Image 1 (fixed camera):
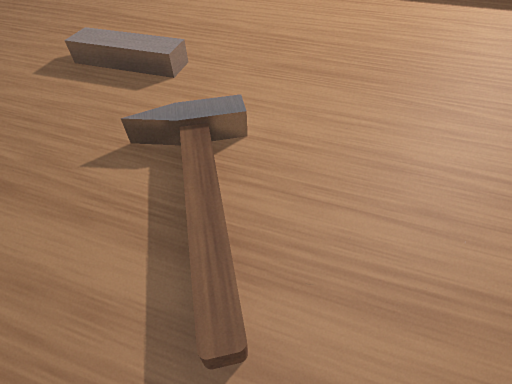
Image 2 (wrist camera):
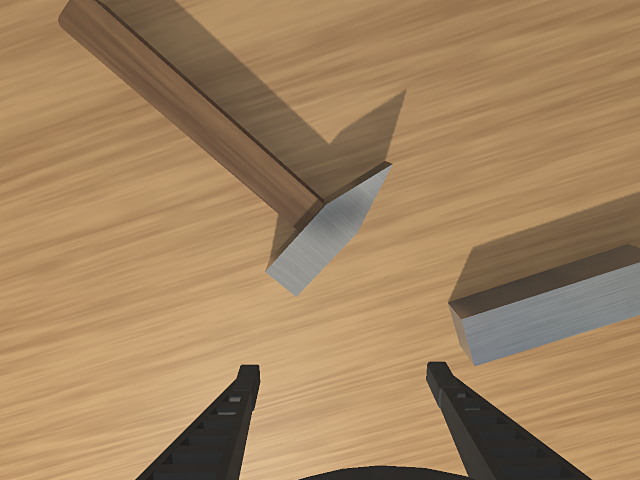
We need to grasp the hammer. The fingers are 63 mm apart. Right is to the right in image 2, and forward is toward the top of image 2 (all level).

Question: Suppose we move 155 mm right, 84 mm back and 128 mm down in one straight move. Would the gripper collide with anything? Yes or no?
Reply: No

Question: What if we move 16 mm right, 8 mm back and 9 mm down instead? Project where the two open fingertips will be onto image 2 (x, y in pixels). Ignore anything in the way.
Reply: (303, 375) and (457, 373)

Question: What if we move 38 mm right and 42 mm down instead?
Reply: (350, 320) and (479, 318)

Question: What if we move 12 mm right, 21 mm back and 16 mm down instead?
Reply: (294, 392) and (438, 390)

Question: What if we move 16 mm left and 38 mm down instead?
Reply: (238, 325) and (370, 323)

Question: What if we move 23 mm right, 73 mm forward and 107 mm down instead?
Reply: (317, 159) and (422, 158)

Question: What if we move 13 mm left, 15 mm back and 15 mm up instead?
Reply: (218, 437) and (398, 434)
